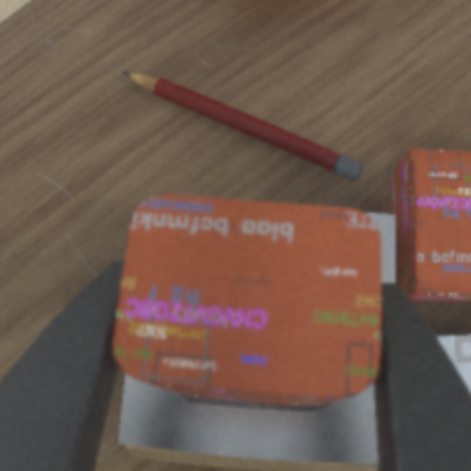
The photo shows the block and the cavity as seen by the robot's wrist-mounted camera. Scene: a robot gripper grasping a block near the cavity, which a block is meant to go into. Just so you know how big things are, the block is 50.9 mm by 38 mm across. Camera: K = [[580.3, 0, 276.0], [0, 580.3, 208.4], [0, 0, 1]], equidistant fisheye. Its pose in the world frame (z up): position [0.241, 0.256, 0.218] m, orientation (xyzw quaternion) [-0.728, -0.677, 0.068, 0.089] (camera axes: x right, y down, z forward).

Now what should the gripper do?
It's lined up and straight, so guide it straight in.
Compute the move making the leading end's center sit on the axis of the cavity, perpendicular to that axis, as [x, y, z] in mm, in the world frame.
[0.4, 0.0, 0.0]
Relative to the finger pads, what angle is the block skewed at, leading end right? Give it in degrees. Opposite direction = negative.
1
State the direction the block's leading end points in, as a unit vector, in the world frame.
[0.14, -0.01, -0.99]
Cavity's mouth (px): (254, 344)
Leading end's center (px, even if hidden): (254, 340)
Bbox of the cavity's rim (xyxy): [164, 275, 341, 413]
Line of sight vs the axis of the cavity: 7°
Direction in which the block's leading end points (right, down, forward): [-0.02, 0.35, 0.94]
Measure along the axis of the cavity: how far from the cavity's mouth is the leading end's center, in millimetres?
Unclear when looking along the axis: about 0 to 15 mm. A look from the side would help.
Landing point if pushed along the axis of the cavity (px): (254, 343)
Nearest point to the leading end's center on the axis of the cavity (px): (254, 341)
